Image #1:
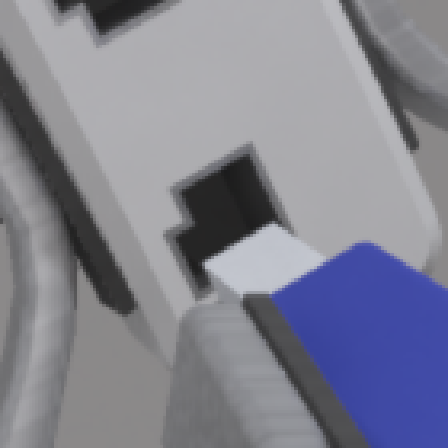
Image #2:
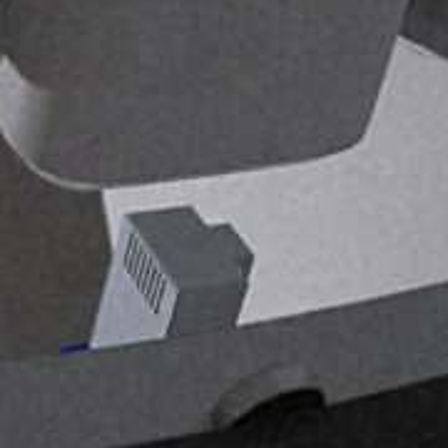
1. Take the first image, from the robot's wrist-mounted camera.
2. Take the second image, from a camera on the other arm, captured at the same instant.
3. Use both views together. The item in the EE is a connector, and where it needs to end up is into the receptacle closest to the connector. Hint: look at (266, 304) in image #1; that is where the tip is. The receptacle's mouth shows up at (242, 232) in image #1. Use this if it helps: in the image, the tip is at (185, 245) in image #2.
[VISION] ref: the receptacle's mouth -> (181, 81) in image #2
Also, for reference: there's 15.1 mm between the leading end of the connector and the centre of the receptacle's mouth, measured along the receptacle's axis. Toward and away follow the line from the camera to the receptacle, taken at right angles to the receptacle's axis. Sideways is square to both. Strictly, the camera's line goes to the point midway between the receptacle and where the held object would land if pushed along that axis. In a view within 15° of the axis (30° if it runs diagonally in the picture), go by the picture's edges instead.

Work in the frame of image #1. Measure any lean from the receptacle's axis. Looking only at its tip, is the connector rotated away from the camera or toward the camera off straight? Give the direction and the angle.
Toward the camera, 4°

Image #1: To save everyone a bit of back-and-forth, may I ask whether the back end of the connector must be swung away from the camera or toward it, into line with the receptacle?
Toward

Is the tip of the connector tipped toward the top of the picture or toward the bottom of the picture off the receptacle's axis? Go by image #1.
Up

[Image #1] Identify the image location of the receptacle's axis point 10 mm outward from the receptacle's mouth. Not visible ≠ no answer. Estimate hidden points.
(277, 250)

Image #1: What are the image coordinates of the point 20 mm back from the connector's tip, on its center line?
(358, 380)

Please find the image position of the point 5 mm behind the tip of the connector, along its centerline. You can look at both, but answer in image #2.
(172, 294)

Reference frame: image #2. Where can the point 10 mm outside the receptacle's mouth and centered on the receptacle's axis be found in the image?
(152, 187)

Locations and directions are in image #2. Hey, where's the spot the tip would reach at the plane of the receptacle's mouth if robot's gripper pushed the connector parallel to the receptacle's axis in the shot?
(233, 89)

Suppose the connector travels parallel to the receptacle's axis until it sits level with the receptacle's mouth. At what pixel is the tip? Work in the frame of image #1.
(215, 270)
